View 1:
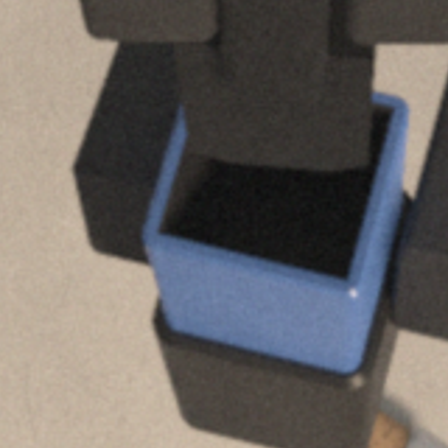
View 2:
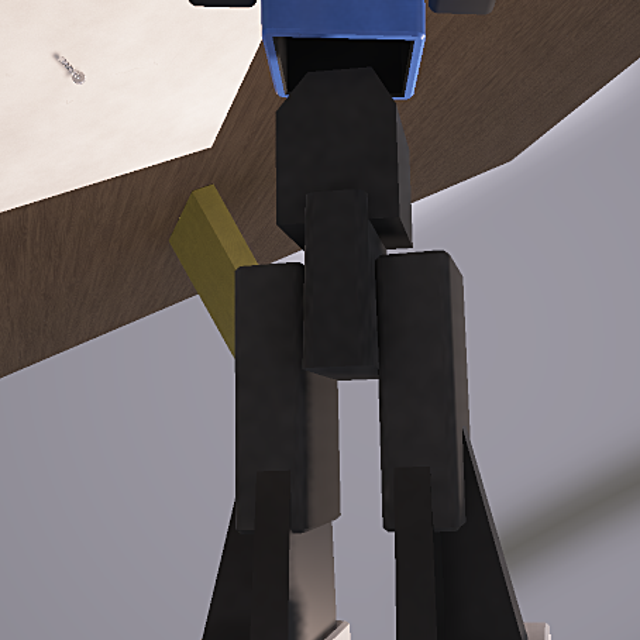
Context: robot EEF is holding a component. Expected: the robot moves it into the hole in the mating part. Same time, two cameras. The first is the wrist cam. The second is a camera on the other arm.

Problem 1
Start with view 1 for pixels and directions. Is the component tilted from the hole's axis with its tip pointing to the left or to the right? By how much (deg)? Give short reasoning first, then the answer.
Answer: Tip at (284, 124)
10 mm back along its center line: (283, 52)
If it were straight, that would be at (280, 57)
The difference has a component of 3.5 px to the right
At about 12.65 px/mm, that's 3.5 / 12.65 = 0.3 mm
Its back end leans asin(0.3 / 10) = 2° that way, so its tip points to the left
Answer: 2° left

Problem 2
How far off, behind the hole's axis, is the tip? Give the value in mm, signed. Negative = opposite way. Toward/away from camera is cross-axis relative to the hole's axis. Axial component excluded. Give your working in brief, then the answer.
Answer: View 1: tip at (284, 124), hole at (277, 169)
View 2: tip at (345, 84), hole at (344, 69)
Let g be the gap along the axis, d the offset away from view 1's camera, and s the offset to the right in view 1
s ≈ 0.9 mm
In view 1 it looks 3.6 mm out along the axis: 0.48 g + 0.88 d - 0.01 s = 3.6
In view 2 it looks 1.8 mm out along the axis: 0.91 g - 0.39 d - 0.13 s = 1.8
Solving: g = 3.1 mm, d = 2.4 mm
Answer: +2.4

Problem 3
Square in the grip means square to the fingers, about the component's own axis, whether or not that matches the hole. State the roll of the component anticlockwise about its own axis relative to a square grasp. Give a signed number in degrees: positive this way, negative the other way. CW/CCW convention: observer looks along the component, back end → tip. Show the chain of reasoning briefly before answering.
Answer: Across its tip, its midline runs from (238, 121) to (331, 128)
Square in the fingers, that would run from (238, 124) to (331, 125)
So it's rolled about 5° clockwise
Answer: -5

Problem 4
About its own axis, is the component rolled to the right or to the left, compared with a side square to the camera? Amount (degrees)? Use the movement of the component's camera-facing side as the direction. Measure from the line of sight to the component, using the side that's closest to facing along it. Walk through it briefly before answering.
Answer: Across its tip, its midline runs from (238, 121) to (331, 128)
Square to the camera, that would run from (238, 124) to (331, 125)
So it's rolled about 5° to the left
Answer: 5° left

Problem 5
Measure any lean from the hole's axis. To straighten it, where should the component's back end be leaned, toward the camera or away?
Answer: It should be leaned toward the camera.

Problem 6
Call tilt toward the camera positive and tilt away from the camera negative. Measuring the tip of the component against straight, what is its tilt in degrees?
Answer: +3°

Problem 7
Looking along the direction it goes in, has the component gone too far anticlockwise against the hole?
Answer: Yes

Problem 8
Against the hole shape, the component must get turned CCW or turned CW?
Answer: CW
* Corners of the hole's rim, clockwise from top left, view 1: (211, 64), (390, 109), (345, 277), (161, 231)
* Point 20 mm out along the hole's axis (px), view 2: (346, 218)
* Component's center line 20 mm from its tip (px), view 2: (349, 236)
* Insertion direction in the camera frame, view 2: [-0.02, -1.00, 0.07]
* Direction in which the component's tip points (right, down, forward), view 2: [-0.04, -0.99, 0.13]
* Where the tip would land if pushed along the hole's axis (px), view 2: (345, 60)
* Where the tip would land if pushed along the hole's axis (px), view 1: (286, 144)

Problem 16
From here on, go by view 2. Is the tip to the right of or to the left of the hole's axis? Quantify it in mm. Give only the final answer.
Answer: 0.1 mm right

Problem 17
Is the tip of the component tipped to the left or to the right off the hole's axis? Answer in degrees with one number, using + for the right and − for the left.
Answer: -1
